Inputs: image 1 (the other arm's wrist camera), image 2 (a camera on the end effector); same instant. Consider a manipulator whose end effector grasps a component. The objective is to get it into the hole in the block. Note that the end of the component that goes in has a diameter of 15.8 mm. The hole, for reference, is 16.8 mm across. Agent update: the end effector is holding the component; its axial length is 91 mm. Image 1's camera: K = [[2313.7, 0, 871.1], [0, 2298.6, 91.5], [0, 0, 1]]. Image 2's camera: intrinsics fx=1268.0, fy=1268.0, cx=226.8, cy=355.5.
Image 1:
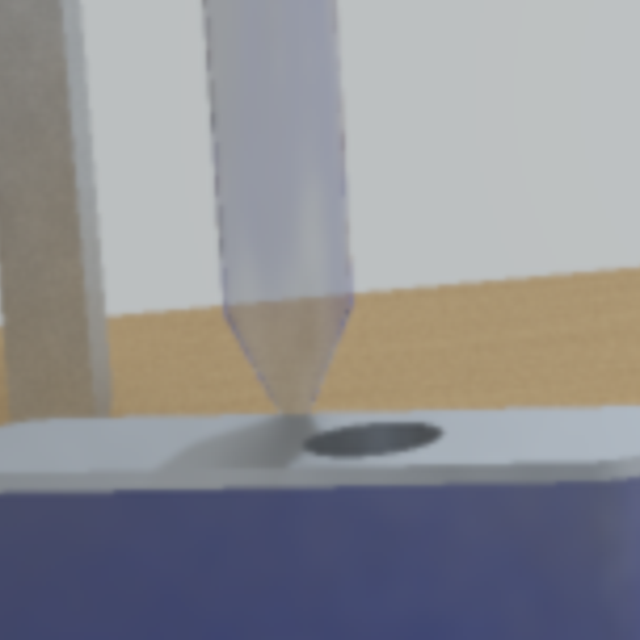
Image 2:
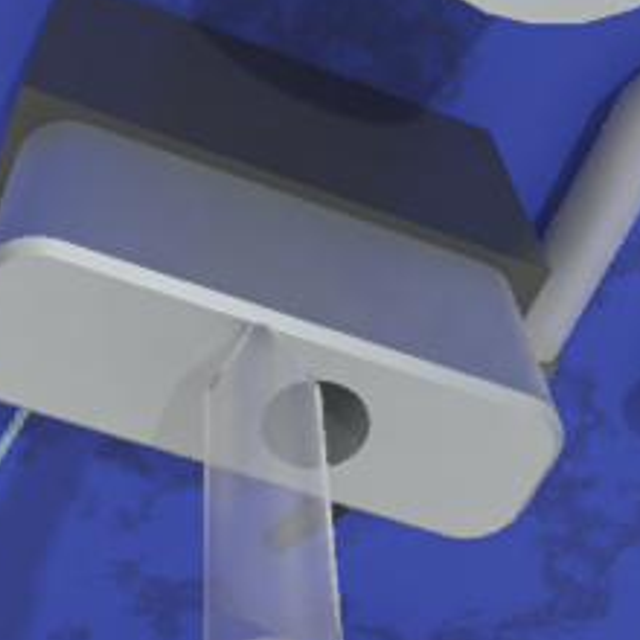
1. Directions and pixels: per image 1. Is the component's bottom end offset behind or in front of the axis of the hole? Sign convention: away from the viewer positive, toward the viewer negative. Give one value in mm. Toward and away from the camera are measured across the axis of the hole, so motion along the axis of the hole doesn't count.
+17
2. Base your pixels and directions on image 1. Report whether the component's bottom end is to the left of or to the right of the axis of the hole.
left
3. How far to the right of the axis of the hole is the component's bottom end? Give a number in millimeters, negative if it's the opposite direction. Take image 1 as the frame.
-9
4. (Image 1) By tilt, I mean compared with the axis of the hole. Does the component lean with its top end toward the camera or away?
toward
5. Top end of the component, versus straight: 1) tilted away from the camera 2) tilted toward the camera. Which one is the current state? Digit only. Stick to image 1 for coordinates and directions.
2
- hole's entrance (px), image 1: [373, 439]
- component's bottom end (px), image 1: [294, 411]
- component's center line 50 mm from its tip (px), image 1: [272, 31]
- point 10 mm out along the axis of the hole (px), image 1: [367, 358]
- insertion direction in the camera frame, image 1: [0.04, 0.99, 0.11]
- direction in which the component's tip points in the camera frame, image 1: [-0.01, 0.96, 0.26]
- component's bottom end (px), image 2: [260, 331]
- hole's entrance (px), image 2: [315, 425]
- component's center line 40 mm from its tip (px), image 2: [269, 549]
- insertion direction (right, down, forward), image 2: [0.00, -0.54, 0.84]
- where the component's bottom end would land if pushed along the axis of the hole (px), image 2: [260, 330]
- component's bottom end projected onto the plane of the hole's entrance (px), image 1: [295, 415]
